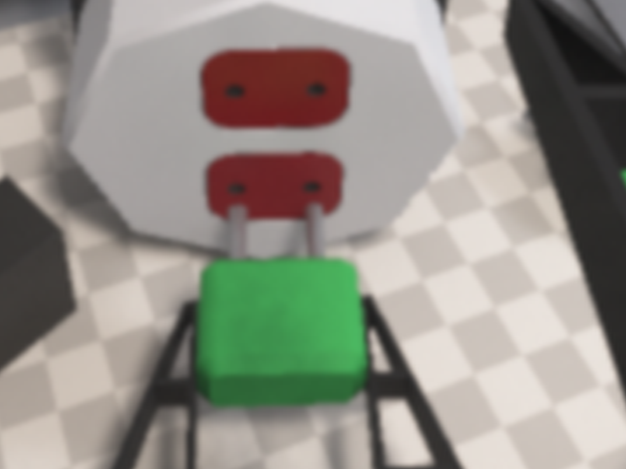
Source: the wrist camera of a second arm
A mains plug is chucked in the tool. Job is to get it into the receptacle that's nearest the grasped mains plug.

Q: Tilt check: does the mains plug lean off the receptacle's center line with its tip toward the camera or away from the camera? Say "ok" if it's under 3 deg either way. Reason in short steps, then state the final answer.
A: If it were straight, the mains plug would be seen about 54° from end-on
It's seen about 53° from end-on
Its rear end leans 54 - 53 = 1° toward the camera, so its tip points away from the camera
Answer: ok

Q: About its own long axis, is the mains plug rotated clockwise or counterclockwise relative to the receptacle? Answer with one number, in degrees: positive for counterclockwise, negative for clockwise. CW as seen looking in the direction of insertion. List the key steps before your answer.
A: Across its tip, its midline runs from (229, 209) to (321, 207)
Matched to the receptacle, that would run from (229, 209) to (321, 207)
So it's rolled about 0°
Answer: 0

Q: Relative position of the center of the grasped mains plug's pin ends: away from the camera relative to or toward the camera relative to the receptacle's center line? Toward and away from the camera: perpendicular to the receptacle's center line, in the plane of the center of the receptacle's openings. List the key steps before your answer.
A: Tip at (275, 208), receptacle at (274, 188)
Gap along the axis ≈ 4.1 mm
Pushed straight in, it lands at (275, 195)
Its miss has a component of 7.0 px away from the camera
Scale that way ≈ 2.47 px/mm
Offset = 7.0 / 2.47 = 2.8 mm
Answer: Away
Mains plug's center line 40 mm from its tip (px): (280, 358)
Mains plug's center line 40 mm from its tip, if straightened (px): (281, 359)
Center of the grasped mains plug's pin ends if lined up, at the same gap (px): (274, 201)
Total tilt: 1 deg
